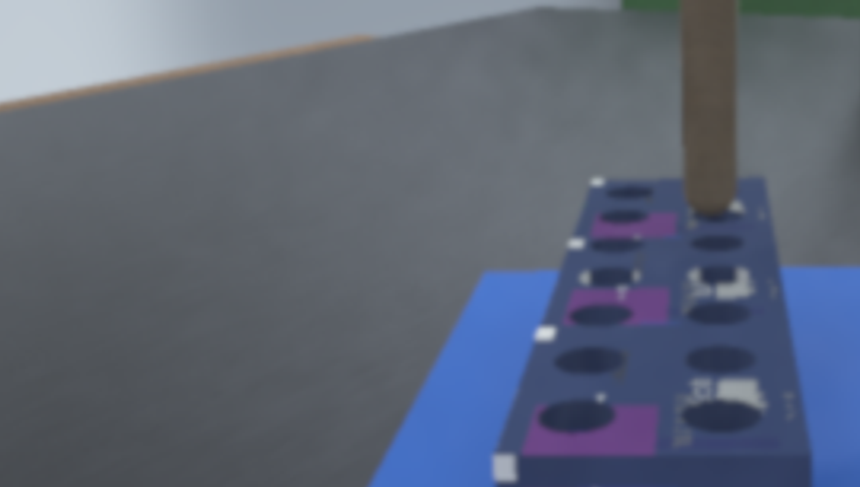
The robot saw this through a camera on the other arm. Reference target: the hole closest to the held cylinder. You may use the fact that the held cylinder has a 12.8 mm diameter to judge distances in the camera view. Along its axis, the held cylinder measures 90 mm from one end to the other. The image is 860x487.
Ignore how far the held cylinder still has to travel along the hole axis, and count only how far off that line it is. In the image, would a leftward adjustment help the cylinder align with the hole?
No
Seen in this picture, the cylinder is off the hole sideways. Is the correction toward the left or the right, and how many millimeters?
Toward the right, 1.7 mm
